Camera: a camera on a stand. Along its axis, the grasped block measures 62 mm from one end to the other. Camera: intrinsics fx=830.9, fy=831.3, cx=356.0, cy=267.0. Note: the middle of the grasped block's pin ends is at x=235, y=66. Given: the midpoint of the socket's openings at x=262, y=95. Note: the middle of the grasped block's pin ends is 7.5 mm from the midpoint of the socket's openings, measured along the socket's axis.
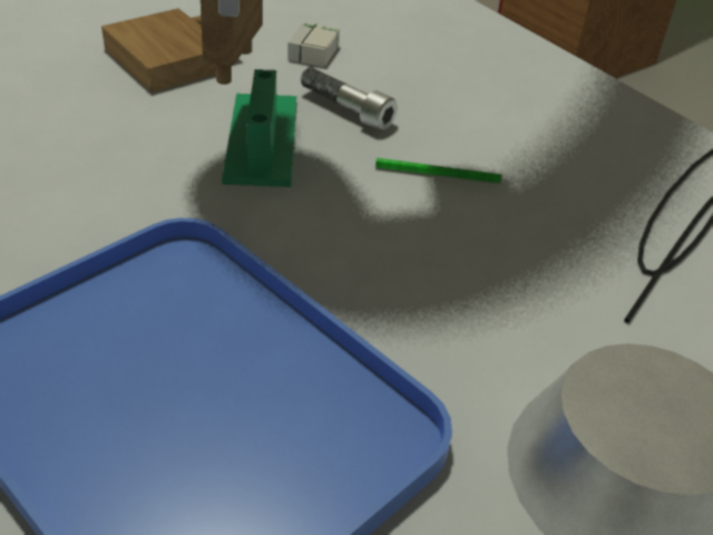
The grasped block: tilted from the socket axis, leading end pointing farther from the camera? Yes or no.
no
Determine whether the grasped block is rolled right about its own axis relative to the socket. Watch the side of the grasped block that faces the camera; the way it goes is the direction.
no
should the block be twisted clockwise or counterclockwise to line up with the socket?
counterclockwise
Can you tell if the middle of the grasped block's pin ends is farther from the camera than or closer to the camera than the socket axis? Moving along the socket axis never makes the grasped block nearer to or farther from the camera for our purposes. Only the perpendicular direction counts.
farther
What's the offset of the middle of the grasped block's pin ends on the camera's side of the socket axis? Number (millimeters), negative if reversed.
-14.9
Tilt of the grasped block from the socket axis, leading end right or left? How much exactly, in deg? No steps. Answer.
left, 0.8°
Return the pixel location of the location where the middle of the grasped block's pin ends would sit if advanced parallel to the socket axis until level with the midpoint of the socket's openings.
x=235, y=80
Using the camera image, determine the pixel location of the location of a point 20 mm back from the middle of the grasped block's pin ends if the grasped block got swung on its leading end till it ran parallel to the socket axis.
x=233, y=28
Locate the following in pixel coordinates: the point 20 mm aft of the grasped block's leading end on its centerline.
x=234, y=26
